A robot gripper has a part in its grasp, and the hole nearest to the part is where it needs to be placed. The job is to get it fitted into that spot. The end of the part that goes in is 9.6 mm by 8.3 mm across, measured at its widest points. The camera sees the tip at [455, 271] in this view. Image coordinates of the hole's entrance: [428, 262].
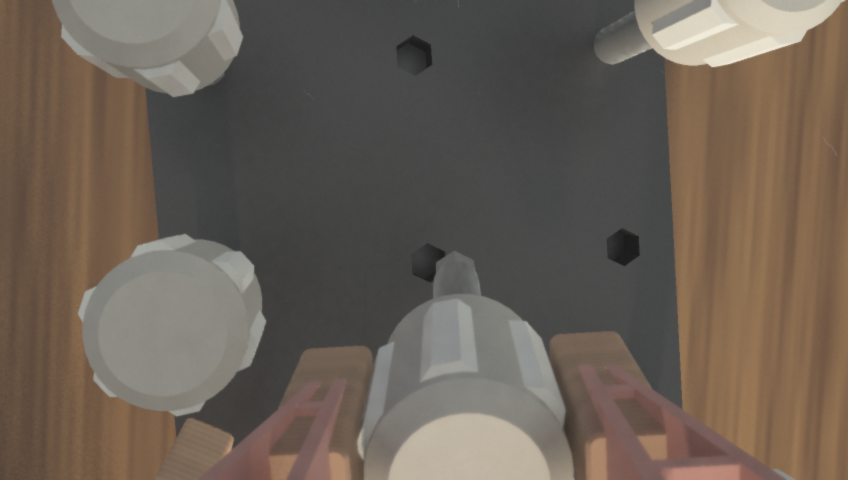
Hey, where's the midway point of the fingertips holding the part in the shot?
[462, 384]
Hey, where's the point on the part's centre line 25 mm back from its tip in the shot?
[457, 303]
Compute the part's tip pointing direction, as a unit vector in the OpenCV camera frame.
[0.02, -0.22, 0.97]
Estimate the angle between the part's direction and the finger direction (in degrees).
0.0
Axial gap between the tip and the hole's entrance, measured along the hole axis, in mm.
Hard to tell from nearly end-on: roughly 21 to 44 mm. A look from the side would settle it.
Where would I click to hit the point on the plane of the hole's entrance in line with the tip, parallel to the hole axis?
[438, 261]
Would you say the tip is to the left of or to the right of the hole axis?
right
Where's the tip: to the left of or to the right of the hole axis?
right
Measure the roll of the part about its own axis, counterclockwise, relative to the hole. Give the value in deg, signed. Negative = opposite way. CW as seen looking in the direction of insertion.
0.4
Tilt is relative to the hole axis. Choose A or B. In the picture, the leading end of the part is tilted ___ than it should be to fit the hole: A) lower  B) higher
B
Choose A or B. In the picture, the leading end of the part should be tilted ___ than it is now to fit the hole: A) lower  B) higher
A
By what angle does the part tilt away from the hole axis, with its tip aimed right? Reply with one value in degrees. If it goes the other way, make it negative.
8.2
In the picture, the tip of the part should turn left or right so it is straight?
left
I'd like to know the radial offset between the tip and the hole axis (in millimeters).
2
